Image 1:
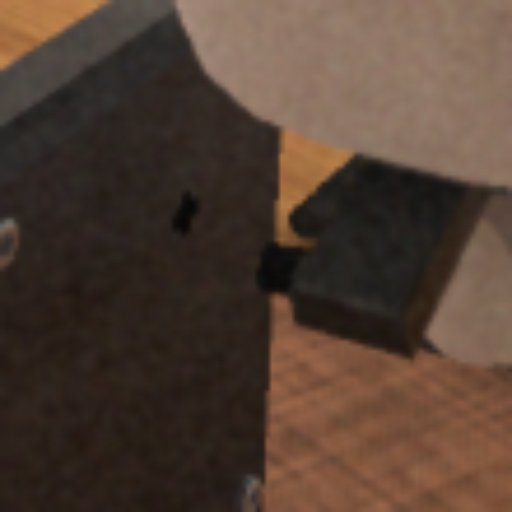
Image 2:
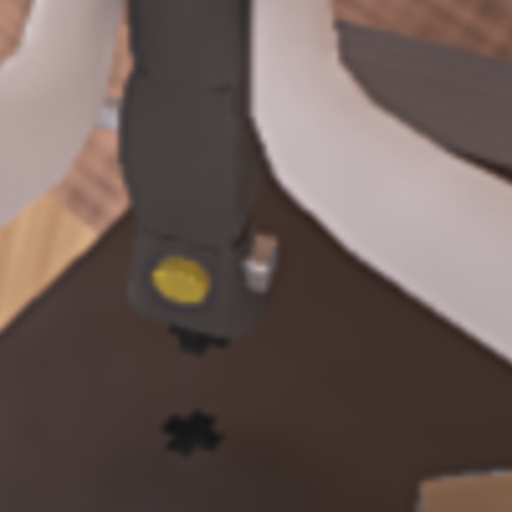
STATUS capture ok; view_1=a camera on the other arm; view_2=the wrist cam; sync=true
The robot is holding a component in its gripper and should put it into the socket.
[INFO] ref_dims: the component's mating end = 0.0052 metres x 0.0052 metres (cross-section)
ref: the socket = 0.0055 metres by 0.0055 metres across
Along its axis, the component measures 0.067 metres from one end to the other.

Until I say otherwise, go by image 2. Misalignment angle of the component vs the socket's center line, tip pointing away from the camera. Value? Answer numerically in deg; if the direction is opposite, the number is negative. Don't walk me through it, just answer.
8
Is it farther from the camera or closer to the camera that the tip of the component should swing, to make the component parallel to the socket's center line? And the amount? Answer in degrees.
8 deg closer
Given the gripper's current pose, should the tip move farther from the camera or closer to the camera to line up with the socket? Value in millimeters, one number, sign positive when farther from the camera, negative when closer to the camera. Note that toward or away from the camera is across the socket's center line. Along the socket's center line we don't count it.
-4.4
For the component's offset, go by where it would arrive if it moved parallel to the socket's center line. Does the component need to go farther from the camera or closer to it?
Closer to the camera, by 4.4 mm.
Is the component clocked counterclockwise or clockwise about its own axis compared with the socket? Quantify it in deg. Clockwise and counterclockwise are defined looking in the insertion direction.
Hard to tell from this view: somewhere between 5 deg counterclockwise and 33 deg counterclockwise. I'd look again from closer, or from another side.
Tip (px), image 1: (267, 266)
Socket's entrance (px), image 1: (185, 213)
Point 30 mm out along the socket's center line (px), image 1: (436, 288)
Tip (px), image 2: (201, 332)
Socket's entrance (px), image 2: (192, 432)
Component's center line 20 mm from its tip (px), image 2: (195, 192)
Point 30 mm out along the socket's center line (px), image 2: (186, 200)
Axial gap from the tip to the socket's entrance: 9.7 mm
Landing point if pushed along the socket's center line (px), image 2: (202, 397)
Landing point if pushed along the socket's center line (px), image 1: (190, 243)
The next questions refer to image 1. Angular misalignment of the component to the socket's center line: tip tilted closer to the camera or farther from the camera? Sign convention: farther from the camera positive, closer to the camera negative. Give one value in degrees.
7
